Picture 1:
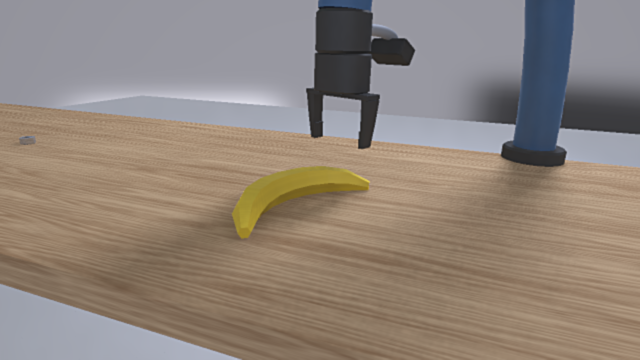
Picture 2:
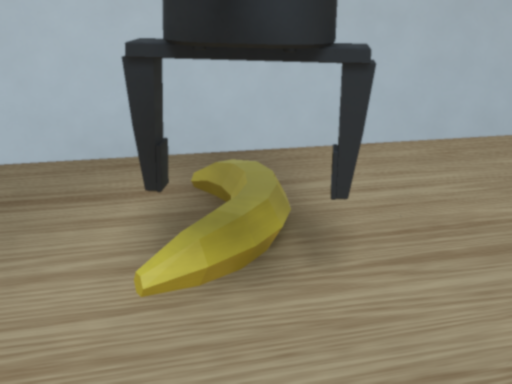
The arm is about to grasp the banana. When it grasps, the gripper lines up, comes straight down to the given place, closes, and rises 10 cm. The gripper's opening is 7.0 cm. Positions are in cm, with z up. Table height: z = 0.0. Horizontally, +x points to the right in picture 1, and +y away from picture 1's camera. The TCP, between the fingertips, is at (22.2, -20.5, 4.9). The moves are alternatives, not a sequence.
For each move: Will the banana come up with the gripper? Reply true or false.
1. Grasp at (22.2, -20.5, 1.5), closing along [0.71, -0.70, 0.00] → false
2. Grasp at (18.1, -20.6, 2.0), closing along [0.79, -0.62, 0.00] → false
